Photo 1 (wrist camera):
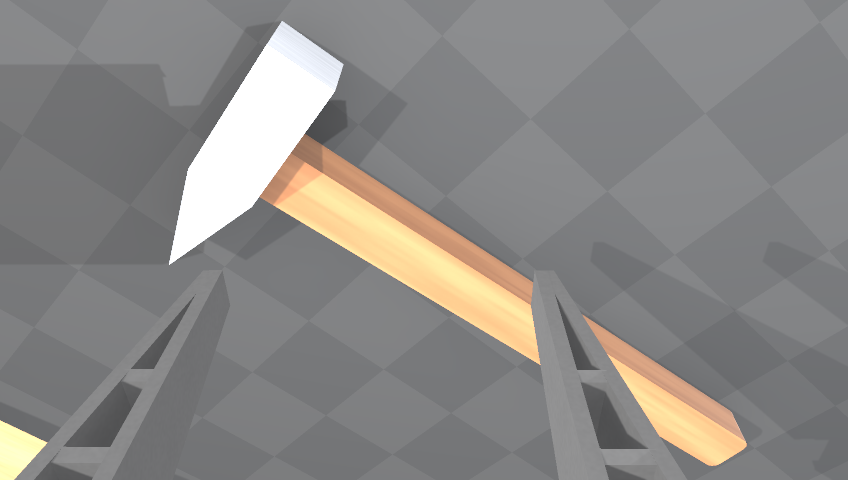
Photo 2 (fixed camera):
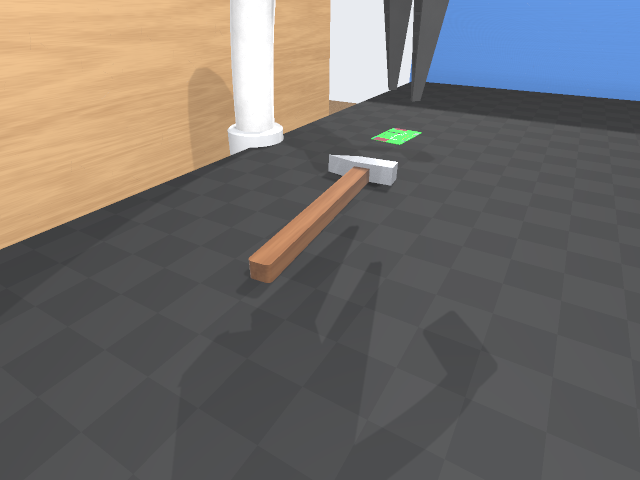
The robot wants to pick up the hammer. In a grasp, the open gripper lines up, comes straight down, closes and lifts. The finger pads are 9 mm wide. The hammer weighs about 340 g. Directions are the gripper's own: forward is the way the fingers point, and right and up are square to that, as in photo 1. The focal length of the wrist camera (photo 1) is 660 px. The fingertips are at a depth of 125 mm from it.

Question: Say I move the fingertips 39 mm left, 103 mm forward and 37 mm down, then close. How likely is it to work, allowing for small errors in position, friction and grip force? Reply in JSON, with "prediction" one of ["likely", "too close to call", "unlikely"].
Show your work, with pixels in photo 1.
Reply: Open fingertips: (210, 187) and (375, 187)
Their height above the table: 8 mm
Way in: a finger hits the hammer at (200, 221).
Answer: {"prediction": "unlikely"}

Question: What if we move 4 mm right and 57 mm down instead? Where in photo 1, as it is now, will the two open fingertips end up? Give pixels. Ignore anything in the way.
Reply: (286, 475) and (530, 476)

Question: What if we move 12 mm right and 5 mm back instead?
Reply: (283, 306) and (601, 306)

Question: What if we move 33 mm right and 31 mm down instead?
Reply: (402, 399) and (672, 400)

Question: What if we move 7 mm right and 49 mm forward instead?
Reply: (304, 166) and (536, 166)

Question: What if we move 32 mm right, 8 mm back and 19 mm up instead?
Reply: (387, 230) and (746, 230)
